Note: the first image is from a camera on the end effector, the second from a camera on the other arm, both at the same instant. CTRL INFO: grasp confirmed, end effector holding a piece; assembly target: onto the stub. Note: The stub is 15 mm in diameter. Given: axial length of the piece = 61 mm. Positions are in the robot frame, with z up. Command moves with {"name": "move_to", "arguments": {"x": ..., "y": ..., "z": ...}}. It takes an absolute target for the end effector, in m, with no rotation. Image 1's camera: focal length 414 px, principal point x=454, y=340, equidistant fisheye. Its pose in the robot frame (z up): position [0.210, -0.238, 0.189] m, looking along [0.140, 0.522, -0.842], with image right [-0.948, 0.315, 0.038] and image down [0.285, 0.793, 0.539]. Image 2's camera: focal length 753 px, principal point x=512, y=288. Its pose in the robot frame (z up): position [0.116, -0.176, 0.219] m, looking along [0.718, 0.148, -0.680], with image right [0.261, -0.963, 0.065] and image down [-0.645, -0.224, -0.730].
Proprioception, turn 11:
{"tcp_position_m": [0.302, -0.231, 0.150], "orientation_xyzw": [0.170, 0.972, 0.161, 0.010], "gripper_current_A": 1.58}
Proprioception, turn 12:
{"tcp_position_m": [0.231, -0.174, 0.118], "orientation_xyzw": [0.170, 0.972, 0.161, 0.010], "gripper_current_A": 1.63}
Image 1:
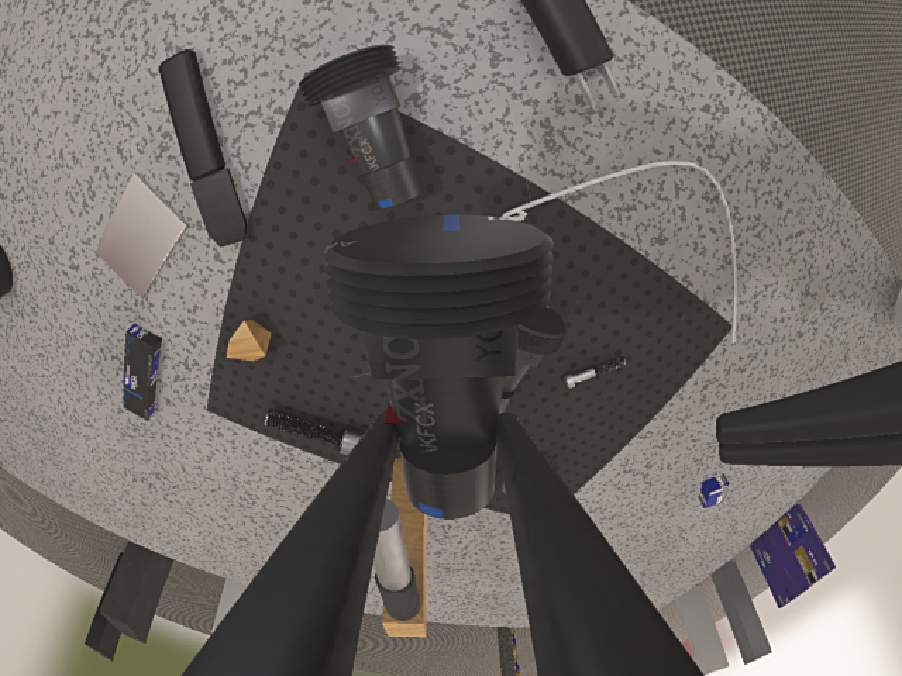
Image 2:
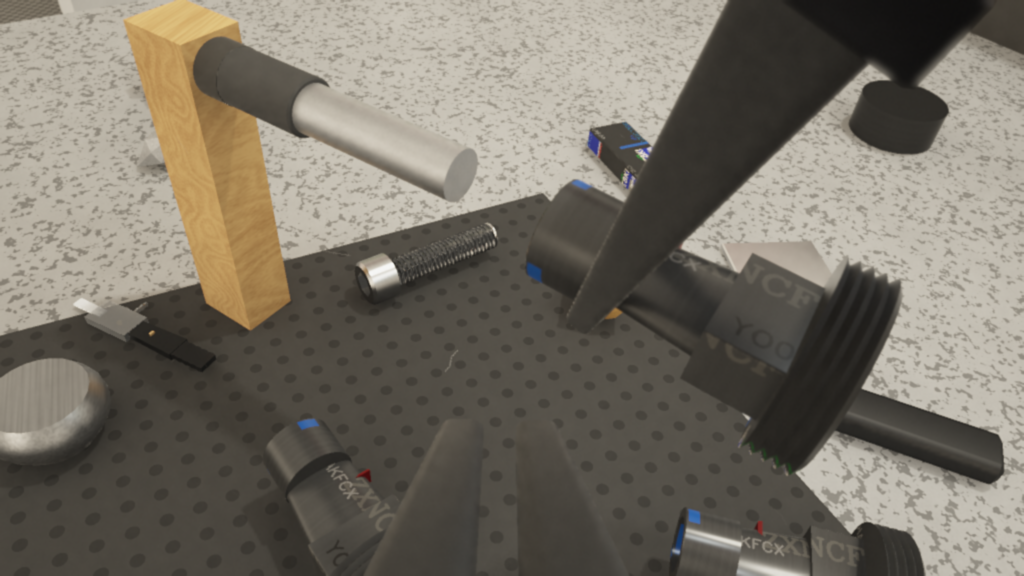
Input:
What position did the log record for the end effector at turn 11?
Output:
[0.302, -0.231, 0.150]
